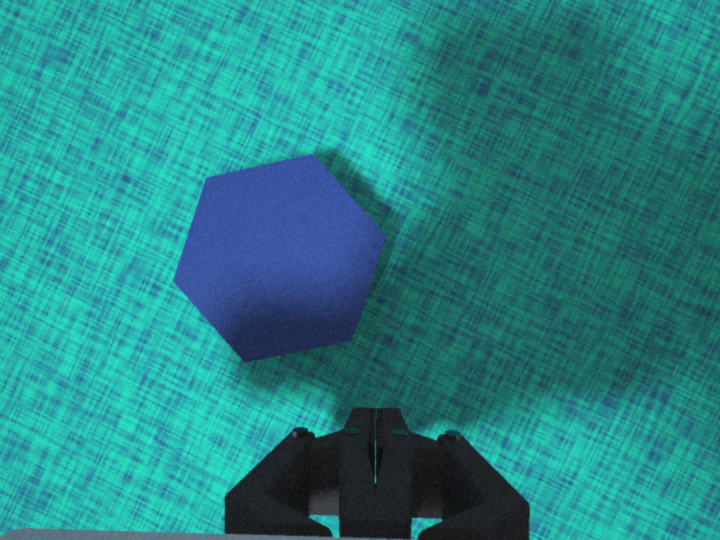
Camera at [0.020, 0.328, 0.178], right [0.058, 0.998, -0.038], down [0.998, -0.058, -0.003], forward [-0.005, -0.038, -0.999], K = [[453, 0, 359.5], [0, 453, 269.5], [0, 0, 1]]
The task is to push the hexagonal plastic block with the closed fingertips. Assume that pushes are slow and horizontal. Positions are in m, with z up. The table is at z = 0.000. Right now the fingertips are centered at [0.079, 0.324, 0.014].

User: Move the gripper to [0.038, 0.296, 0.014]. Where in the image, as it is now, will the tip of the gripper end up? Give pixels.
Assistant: [291, 324]

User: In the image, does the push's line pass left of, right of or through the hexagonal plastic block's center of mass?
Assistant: Left of it

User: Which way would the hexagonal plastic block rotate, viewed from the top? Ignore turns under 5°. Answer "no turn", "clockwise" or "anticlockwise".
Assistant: clockwise
